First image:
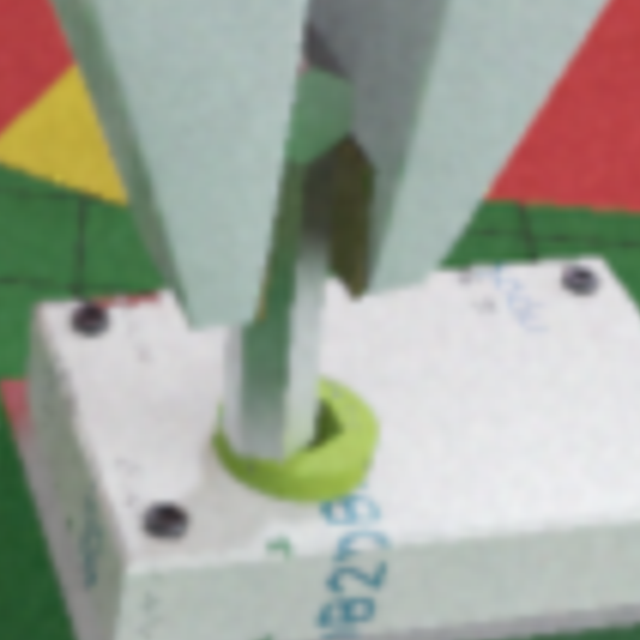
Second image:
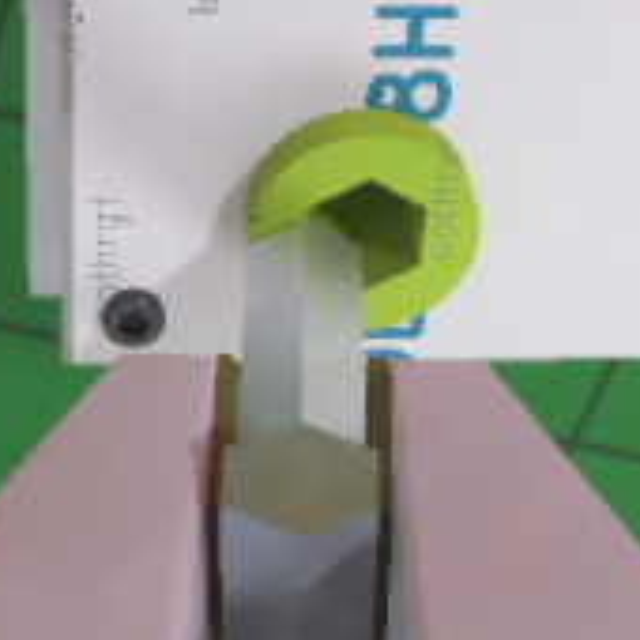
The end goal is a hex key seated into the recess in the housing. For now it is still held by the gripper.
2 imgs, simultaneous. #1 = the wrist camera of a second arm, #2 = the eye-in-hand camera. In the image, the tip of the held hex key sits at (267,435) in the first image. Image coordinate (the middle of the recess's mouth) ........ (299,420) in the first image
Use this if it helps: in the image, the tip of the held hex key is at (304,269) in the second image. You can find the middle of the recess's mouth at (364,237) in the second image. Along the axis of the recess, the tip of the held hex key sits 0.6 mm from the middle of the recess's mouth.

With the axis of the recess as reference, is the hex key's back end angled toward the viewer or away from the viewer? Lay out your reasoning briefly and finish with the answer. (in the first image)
If it were straight, the hex key would be seen about 50° from end-on
It's seen about 48° from end-on
Its back end leans 50 - 48 = 2° toward the viewer, so its tip points away from the viewer
Final answer: toward

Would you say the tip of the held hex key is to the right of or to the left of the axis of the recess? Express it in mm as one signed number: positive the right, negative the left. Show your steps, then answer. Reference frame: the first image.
Tip at (267,435), recess at (299,420)
Gap along the axis ≈ 0.6 mm
Pushed straight in, it lands at (266,439)
Its miss has a component of 28.2 px to the left
Scale that way ≈ 9.57 px/mm
Offset = 28.2 / 9.57 = 2.9 mm
Final answer: -2.9

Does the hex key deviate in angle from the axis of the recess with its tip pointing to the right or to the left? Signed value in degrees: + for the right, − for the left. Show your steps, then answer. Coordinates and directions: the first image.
Tip at (267,435)
30 mm back along its center line: (281,194)
If it were straight, that would be at (317,191)
The difference has a component of 33.4 px to the left
At about 10.84 px/mm, that's 33.4 / 10.84 = 3.1 mm
Its back end leans asin(3.1 / 30) = 6° that way, so its tip points to the right
Final answer: 6

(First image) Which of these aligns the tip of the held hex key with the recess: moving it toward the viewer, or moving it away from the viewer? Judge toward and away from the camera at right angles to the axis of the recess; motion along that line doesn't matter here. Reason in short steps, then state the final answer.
The first image: tip at (267,435), recess at (299,420)
The second image: tip at (304,269), recess at (364,237)
Let g be the gap along the axis, d the offset away from the first image's camera, and s the offset to the right in the first image
s ≈ -2.9 mm
In the first image it looks -2.2 mm out along the axis: 0.78 g + 0.63 d + 0.01 s = -2.2
In the second image it looks 1.3 mm out along the axis: 0.57 g - 0.63 d + 0.53 s = 1.3
Solving: g = 0.5 mm, d = -4.1 mm
Final answer: away
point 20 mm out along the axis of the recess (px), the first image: (333,265)
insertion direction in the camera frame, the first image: [-0.06, 0.71, 0.70]
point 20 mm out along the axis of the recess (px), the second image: (402,404)
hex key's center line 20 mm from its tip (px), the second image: (301,438)
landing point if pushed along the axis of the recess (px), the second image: (303,264)

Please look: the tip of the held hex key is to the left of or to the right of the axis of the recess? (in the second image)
left

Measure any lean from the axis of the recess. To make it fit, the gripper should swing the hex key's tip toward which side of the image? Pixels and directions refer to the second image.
Left

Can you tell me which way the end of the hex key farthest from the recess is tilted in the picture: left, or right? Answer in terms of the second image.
Left
